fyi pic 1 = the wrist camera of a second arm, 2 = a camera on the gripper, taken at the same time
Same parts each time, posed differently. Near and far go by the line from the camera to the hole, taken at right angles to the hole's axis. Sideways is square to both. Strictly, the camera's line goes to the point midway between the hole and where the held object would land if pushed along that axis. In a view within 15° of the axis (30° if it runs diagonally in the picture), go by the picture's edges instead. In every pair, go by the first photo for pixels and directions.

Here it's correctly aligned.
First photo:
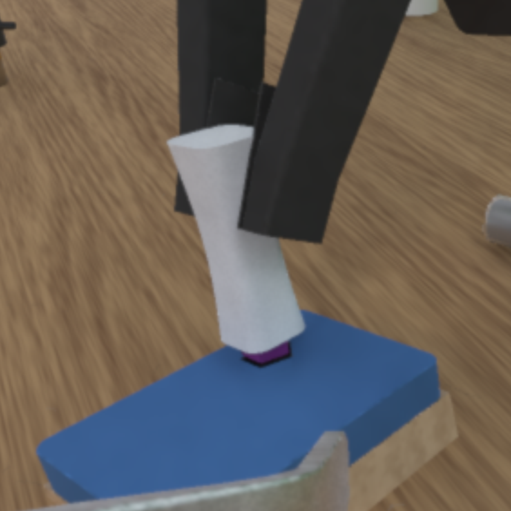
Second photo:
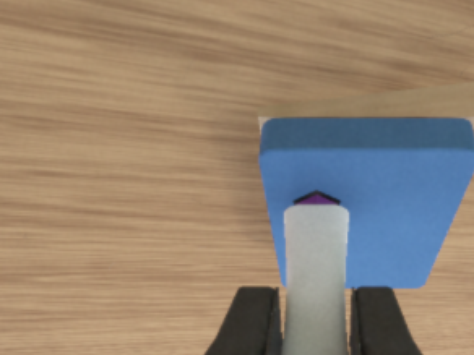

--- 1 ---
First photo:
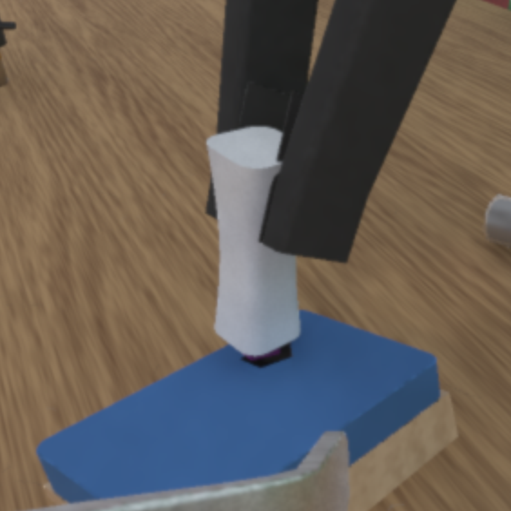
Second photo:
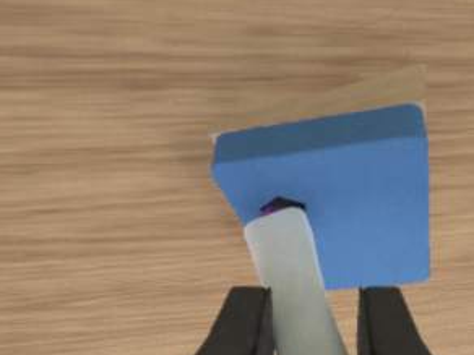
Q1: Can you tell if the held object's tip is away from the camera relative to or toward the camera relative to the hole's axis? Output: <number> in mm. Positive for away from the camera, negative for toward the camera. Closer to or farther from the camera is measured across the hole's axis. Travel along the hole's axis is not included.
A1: 2.2
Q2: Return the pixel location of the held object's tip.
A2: (258, 345)
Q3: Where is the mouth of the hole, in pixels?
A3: (268, 353)

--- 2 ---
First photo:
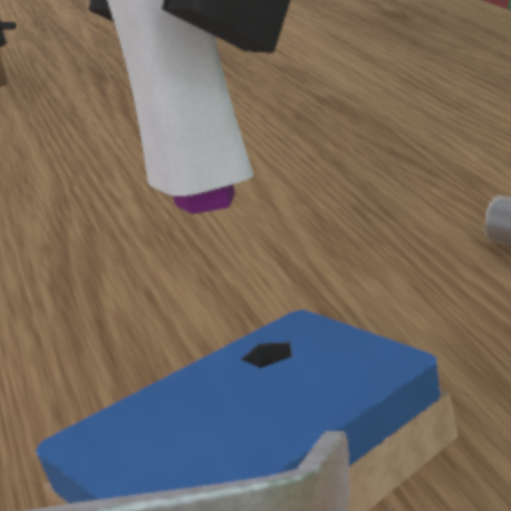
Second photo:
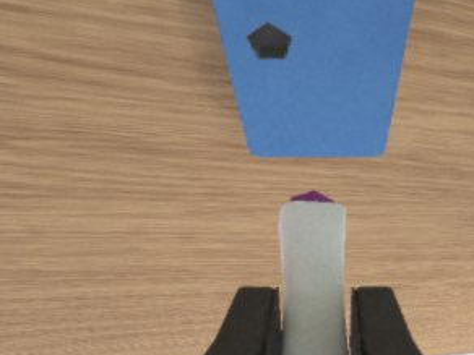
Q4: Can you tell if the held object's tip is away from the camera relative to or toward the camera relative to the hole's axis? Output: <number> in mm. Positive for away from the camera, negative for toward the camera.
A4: -17.8
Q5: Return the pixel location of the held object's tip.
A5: (207, 204)
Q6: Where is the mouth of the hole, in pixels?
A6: (268, 353)

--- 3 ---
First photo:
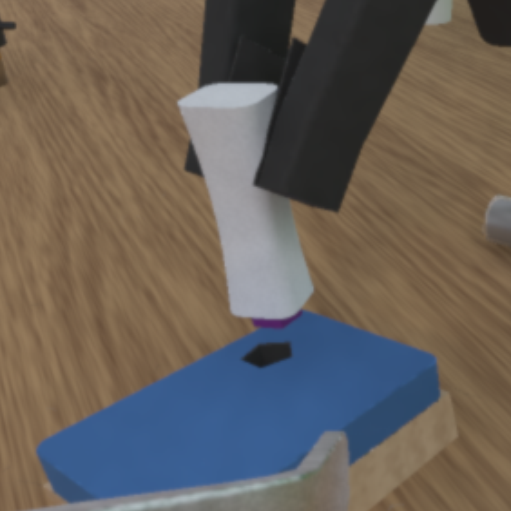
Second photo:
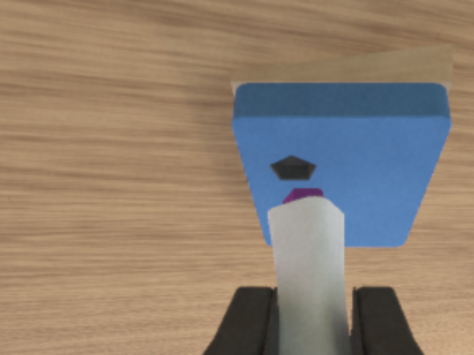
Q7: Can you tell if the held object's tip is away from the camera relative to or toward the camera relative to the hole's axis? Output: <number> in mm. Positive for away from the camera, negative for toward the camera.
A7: -1.8
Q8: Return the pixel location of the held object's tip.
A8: (276, 317)
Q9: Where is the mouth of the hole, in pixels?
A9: (268, 353)
